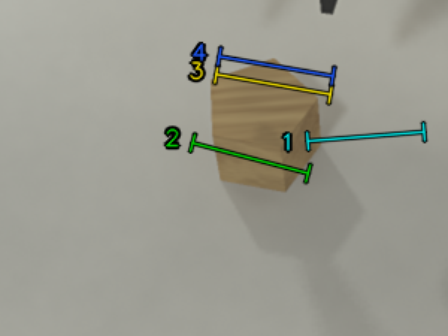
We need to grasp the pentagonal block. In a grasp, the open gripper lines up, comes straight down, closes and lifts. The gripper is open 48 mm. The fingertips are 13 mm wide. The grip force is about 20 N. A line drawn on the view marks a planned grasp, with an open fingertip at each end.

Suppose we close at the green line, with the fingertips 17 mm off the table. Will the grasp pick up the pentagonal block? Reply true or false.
true
